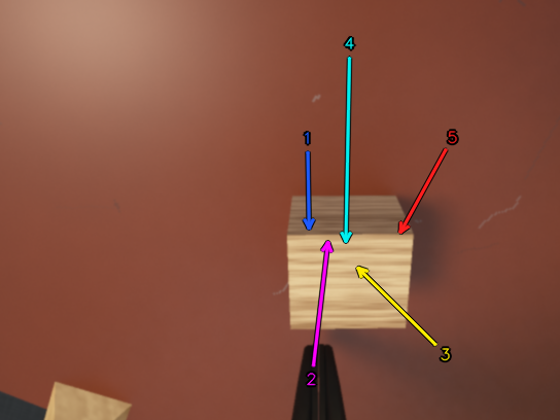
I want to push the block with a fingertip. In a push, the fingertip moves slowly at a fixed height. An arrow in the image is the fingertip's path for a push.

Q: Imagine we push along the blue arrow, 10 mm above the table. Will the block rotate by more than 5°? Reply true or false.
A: true
